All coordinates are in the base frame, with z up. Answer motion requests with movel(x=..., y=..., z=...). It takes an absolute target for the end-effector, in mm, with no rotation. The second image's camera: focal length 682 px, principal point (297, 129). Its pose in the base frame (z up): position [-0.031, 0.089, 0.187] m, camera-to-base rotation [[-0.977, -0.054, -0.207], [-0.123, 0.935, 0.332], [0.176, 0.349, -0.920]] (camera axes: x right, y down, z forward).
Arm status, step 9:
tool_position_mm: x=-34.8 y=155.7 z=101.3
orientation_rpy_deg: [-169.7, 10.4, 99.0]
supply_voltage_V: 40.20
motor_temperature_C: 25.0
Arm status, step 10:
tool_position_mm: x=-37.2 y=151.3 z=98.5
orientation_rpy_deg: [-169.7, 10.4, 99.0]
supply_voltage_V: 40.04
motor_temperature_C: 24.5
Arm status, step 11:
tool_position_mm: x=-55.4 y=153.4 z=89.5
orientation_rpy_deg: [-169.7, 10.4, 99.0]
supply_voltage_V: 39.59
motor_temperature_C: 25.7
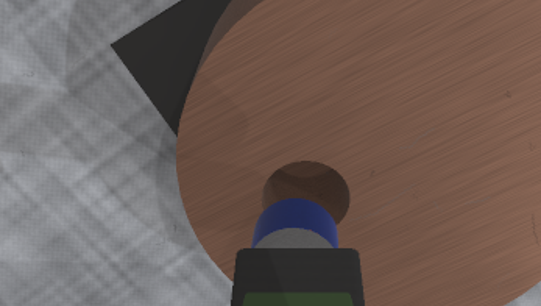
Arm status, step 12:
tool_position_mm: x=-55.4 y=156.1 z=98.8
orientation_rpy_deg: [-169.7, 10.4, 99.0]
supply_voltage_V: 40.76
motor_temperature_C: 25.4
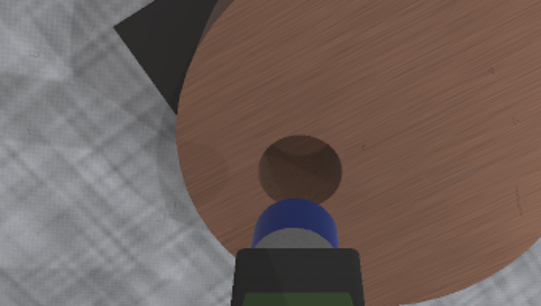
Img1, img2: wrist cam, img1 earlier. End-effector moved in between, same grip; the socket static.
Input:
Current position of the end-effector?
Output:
x=-55.4 y=156.1 z=98.8
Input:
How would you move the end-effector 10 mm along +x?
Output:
movel(x=-45.4, y=156.1, z=98.8)
